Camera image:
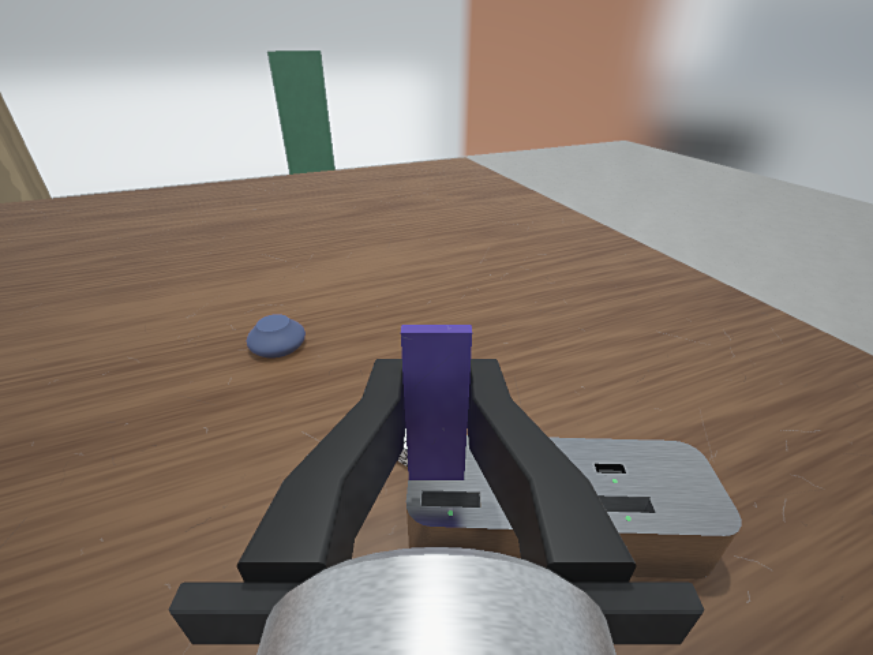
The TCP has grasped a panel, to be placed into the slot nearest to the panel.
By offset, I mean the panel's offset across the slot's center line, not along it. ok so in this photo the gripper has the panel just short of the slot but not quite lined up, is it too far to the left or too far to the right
too far to the left
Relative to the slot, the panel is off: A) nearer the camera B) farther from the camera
B
